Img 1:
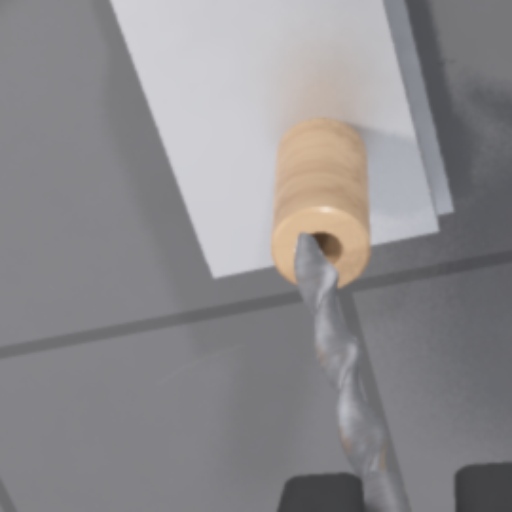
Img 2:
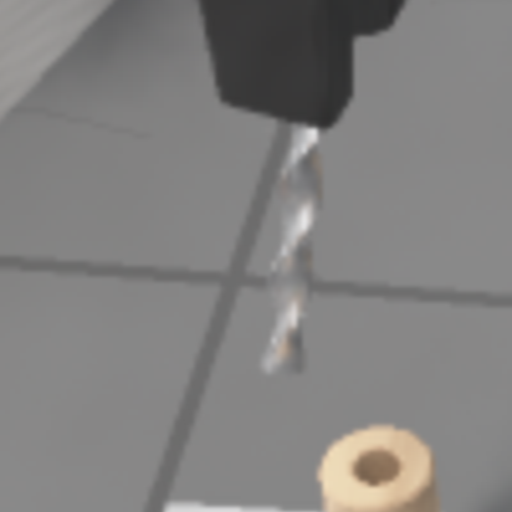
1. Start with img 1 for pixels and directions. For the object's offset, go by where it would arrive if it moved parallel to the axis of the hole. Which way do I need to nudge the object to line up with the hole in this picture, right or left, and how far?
Right, 1 mm
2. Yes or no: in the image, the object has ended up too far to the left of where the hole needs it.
Yes
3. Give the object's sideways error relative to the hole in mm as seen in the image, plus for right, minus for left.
-1 mm
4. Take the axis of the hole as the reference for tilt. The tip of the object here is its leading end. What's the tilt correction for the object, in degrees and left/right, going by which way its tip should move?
11° right
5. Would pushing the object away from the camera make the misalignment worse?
No
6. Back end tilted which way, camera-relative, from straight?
Away from the camera.
